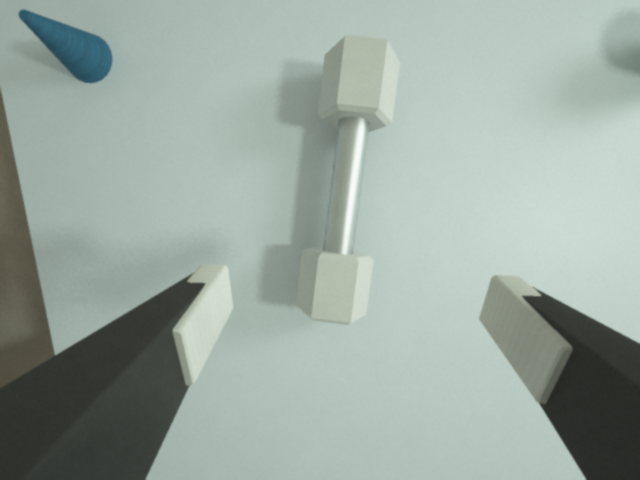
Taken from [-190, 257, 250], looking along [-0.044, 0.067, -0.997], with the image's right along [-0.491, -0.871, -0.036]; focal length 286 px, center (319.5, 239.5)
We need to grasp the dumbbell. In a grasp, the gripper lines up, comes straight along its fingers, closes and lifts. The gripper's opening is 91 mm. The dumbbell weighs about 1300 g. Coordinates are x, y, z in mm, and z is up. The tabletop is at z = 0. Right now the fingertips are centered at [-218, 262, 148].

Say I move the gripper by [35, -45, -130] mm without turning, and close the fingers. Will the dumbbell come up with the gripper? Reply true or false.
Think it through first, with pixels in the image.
Open fingertips: [313, 185] and [427, 188]
Their height above the table: 18 mm
Way in: clear.
The fingers overlap it by 22 mm from their tips.
Width at the pads: 24 mm
Once gripped, the pads press on it head-on.
Weight: about 1300 g
Center of mass: [346, 188]
The pads can hold that.
Answer: true

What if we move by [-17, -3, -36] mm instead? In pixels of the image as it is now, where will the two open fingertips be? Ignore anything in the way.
[279, 297] and [467, 305]

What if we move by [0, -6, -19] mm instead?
[258, 270] and [472, 279]

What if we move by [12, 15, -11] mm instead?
[194, 274] and [420, 282]

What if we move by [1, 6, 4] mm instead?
[210, 296] and [471, 307]

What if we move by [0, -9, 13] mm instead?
[241, 284] and [533, 295]

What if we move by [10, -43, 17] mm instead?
[317, 202] and [638, 211]

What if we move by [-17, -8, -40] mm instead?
[289, 289] and [471, 296]

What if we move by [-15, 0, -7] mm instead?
[255, 316] and [492, 326]
